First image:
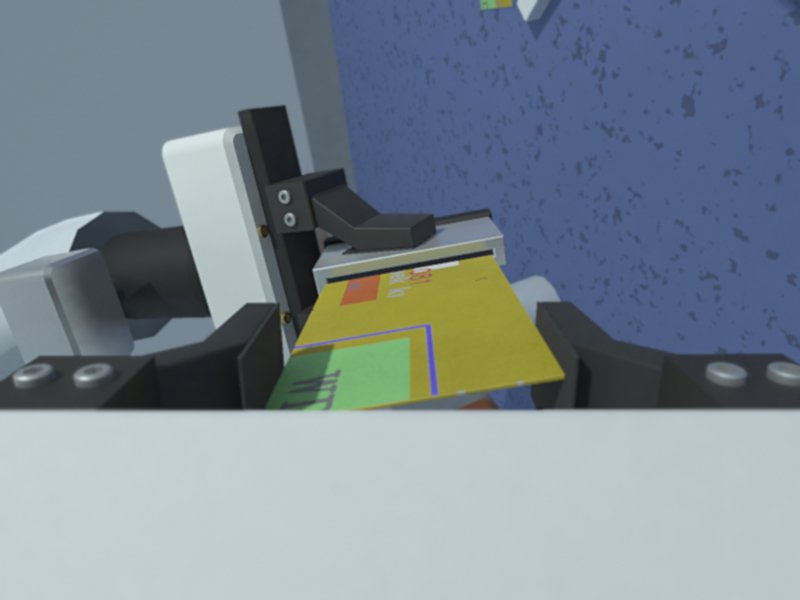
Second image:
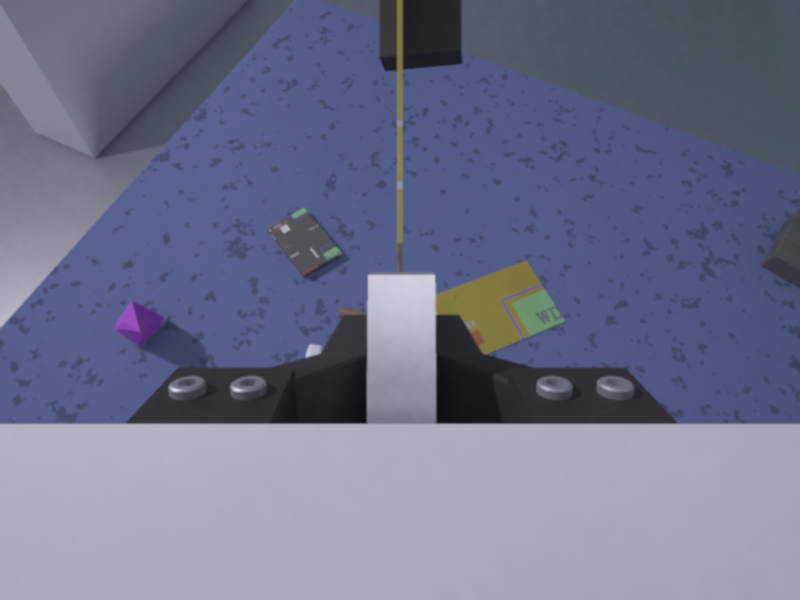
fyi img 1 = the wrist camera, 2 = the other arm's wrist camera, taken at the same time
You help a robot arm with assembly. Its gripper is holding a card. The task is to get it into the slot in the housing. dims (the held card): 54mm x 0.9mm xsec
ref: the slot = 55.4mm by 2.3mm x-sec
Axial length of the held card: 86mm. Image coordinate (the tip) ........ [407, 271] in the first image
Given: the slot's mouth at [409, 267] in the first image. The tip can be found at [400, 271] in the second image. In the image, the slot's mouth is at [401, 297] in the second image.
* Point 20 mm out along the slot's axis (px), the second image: [401, 201]

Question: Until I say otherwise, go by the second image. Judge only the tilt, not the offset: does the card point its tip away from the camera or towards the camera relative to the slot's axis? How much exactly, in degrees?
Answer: 0°

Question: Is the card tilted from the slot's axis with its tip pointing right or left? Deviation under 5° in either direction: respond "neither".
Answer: neither
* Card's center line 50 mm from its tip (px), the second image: [400, 40]
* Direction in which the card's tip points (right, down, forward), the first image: [0.01, -0.31, 0.95]
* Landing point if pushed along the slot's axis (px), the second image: [400, 297]

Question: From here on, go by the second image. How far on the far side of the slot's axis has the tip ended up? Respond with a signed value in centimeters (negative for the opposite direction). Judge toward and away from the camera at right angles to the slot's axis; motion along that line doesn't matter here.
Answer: -0.06

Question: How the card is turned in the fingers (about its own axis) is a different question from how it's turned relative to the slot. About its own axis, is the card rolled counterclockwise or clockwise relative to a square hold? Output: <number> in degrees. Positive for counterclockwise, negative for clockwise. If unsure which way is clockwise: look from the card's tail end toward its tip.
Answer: 10
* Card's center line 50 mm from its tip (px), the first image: [408, 327]
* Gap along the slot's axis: 0.52 cm
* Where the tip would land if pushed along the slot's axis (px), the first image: [407, 266]
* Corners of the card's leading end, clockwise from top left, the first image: [329, 283], [487, 255], [488, 258], [329, 286]
